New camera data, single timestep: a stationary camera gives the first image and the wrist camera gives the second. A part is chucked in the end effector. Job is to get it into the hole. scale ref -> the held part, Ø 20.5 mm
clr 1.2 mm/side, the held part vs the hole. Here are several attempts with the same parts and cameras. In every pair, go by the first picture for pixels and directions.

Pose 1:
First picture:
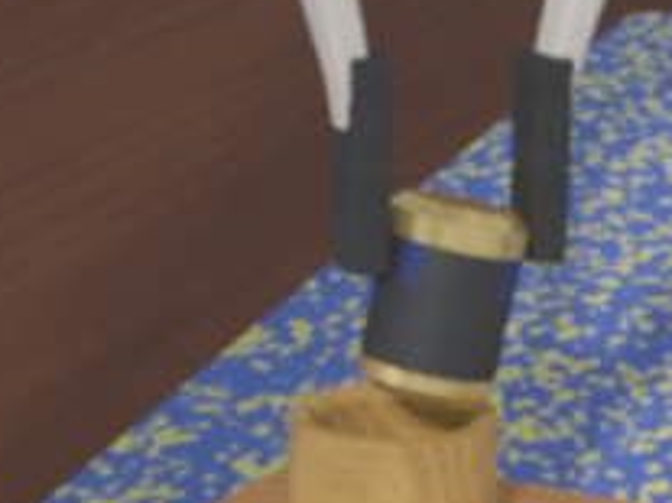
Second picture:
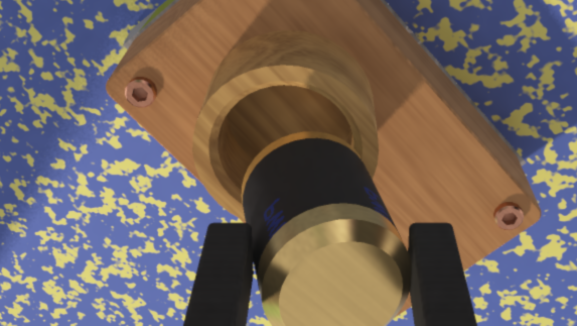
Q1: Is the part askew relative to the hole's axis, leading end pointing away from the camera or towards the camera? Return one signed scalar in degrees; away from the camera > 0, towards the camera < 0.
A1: -5
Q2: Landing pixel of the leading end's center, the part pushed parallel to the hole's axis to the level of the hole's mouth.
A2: (422, 417)

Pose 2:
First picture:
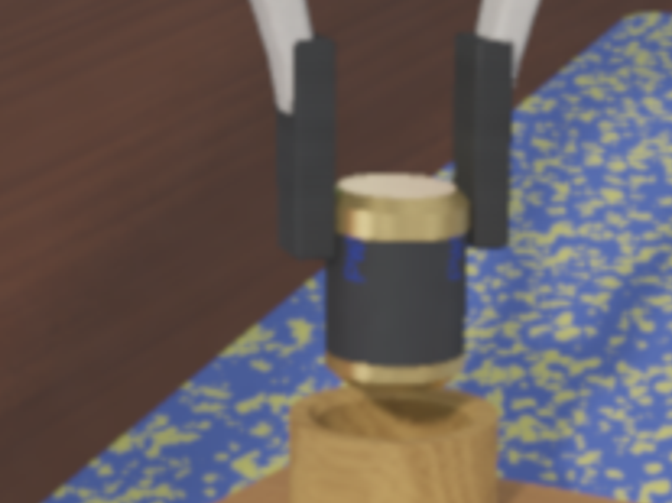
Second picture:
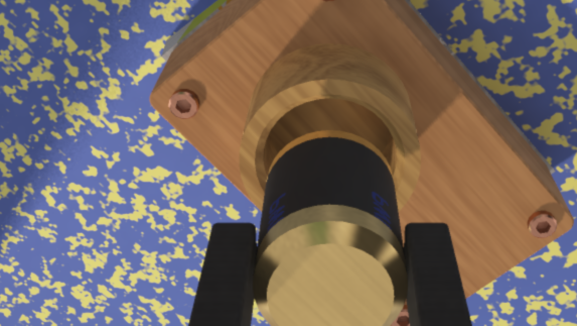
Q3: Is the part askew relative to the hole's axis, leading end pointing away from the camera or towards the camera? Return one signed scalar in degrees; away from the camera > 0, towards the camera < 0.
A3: 0
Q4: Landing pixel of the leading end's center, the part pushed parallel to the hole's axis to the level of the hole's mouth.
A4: (395, 412)
